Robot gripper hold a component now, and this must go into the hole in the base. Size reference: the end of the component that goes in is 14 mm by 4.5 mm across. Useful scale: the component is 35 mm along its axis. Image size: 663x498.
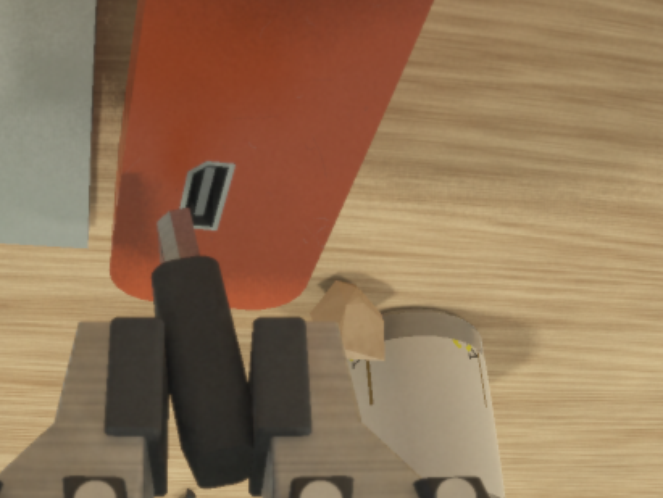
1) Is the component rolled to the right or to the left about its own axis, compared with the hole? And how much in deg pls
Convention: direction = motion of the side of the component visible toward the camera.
9 degrees left
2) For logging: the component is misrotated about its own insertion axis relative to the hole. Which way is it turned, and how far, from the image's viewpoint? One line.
counterclockwise 9 degrees
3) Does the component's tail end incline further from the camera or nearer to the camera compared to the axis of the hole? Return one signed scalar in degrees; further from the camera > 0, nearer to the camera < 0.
1
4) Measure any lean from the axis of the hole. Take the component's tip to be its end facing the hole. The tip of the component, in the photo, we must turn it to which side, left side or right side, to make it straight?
right
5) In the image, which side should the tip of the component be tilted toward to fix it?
Right
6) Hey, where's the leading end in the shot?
[173, 238]
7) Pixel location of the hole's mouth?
[204, 196]
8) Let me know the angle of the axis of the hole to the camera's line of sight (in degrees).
51
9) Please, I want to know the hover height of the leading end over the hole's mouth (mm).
8
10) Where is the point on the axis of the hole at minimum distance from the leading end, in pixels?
[204, 239]
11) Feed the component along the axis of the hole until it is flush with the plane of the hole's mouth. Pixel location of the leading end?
[174, 195]
